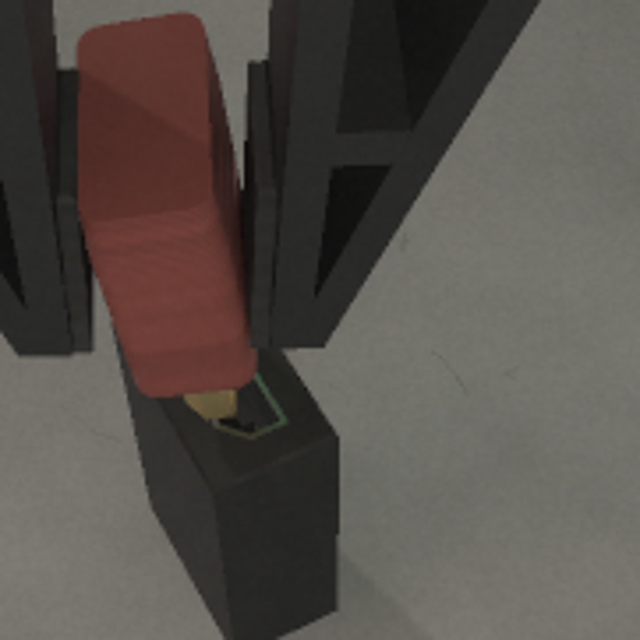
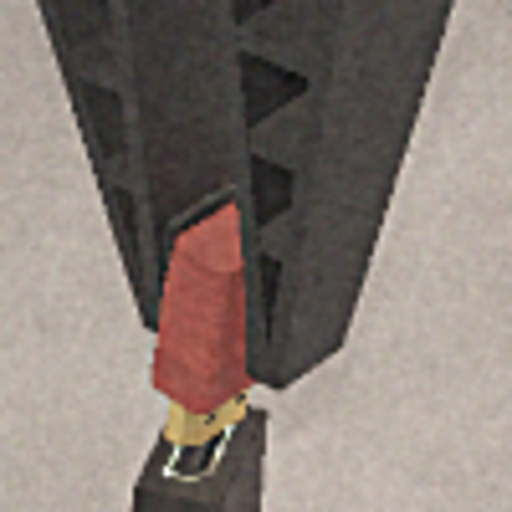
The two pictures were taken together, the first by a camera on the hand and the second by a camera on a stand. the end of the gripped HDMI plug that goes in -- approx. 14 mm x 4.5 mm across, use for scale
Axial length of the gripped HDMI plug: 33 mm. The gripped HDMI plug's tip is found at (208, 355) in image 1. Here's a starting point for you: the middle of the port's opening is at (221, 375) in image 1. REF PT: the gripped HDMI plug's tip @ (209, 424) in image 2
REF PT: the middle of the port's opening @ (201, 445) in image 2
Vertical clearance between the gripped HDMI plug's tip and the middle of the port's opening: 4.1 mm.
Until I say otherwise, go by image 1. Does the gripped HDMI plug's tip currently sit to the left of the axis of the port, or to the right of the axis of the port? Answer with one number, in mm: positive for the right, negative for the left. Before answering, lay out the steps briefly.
Leading end at (208, 355), port at (221, 375)
Gap along the axis ≈ 4.1 mm
Pushed straight in, it lands at (211, 379)
Its miss has a component of 10.3 px to the left
Scale that way ≈ 10.6 px/mm
Offset = 10.3 / 10.6 = 1.0 mm
Answer: -1.0
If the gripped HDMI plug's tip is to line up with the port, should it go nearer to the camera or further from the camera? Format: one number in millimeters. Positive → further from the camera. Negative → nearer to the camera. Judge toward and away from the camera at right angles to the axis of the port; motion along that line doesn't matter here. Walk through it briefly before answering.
Image 1: leading end at (208, 355), port at (221, 375)
Image 2: leading end at (209, 424), port at (201, 445)
Let g be the gap along the axis, d the offset away from image 1's camera, and s the offset to the right in image 1
s ≈ -1.0 mm
In image 1 it looks 2.0 mm out along the axis: 0.56 g + 0.83 d = 2.0
In image 2 it looks 3.0 mm out along the axis: 0.78 g - 0.51 d + 0.37 s = 3.0
Solving: g = 4.1 mm, d = -0.4 mm
Answer: 0.4
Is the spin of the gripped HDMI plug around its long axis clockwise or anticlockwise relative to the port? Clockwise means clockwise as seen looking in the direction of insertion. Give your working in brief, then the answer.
Across its leading end, its midline runs from (184, 357) to (232, 352)
Matched to the port, that would run from (186, 366) to (229, 343)
So it's rolled about 24° clockwise
Answer: Clockwise
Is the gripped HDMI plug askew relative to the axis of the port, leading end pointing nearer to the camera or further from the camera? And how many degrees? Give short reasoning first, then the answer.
If it were straight, the gripped HDMI plug would be seen about 35° from end-on
It's seen about 33° from end-on
Its top leans 35 - 33 = 2° nearer to the camera, so its leading end points further from the camera
Answer: Further, 2°
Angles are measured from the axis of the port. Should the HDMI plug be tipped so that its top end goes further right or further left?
right
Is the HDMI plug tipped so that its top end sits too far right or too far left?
left
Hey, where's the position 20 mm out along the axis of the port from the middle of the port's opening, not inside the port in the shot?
(205, 240)
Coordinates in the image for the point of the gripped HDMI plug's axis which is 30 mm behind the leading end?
(150, 144)
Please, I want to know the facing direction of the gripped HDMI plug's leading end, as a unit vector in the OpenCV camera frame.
[0.21, 0.42, 0.88]
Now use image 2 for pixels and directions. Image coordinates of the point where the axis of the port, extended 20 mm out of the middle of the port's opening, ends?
(207, 331)
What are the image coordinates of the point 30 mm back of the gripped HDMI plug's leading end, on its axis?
(239, 251)
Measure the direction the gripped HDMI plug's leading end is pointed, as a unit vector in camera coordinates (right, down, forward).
[-0.06, 0.67, 0.74]
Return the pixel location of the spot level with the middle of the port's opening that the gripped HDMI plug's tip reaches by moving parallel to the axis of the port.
(208, 447)
